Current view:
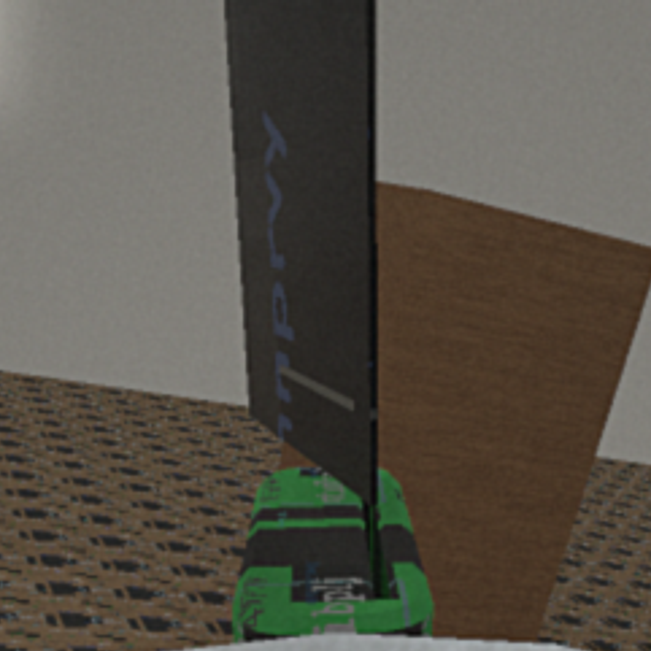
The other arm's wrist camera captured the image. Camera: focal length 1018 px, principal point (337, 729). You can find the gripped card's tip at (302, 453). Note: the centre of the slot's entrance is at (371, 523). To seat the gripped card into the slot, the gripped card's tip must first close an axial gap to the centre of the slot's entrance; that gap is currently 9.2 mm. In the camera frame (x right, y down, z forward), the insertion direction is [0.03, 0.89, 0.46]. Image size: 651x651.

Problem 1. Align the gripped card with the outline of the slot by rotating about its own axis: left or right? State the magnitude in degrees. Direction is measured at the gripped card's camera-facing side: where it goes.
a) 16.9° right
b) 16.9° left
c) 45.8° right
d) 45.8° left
b
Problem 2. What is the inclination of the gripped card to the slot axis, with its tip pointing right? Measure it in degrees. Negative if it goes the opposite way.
-0.2
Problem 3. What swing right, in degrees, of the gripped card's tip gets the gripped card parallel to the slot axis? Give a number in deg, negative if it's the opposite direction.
0.2
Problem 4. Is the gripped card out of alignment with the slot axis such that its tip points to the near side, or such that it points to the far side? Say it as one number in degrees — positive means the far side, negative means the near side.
-0.1
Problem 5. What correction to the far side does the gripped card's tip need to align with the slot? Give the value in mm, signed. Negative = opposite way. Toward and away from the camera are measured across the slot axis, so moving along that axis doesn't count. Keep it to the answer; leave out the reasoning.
0.0
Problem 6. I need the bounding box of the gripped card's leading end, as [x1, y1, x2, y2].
[251, 417, 374, 503]
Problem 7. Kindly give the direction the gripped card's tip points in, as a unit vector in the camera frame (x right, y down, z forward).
[0.02, 0.89, 0.46]
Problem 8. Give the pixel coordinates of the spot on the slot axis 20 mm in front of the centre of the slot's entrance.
(369, 361)
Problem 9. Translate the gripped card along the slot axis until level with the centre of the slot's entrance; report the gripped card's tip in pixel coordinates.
(305, 525)
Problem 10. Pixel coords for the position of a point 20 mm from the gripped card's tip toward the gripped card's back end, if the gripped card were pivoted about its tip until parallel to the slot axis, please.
(294, 279)
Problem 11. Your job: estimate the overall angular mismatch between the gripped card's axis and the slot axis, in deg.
0.3
